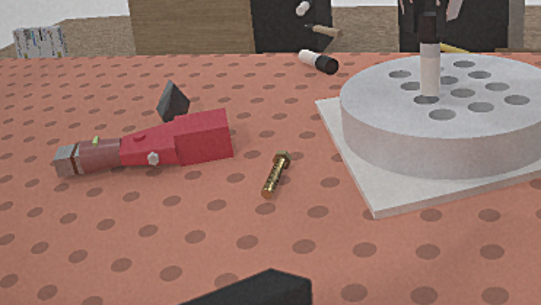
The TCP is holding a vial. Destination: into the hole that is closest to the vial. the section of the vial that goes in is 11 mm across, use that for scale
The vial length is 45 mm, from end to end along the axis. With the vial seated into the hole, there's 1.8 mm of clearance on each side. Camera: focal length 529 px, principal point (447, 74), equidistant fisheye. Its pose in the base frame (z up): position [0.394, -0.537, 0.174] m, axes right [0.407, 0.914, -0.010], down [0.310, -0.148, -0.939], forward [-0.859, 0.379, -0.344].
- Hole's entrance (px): (426, 99)
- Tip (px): (430, 93)
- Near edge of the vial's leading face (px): (430, 96)
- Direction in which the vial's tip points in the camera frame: [-0.02, 0.96, 0.29]
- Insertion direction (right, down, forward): [0.01, 0.94, 0.34]
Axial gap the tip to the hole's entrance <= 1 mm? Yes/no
No
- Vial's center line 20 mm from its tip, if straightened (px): (429, 59)
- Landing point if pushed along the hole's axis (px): (430, 99)
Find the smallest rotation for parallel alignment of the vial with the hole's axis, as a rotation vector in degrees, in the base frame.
[3, 2, 0]
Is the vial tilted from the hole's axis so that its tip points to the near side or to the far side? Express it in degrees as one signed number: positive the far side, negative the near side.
-3
